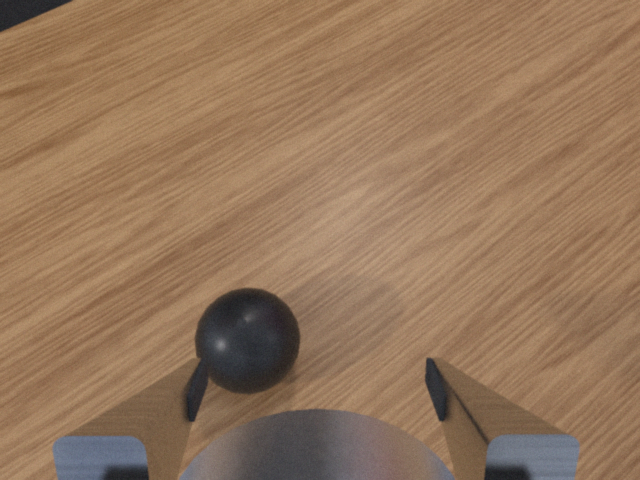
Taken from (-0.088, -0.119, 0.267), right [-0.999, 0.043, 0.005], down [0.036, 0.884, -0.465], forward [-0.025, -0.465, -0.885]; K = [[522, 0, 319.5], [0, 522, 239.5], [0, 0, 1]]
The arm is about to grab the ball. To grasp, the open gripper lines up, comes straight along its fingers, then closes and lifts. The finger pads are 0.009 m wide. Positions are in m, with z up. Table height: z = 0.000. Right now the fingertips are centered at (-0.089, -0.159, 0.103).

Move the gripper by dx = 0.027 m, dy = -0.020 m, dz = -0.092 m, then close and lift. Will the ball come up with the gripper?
No
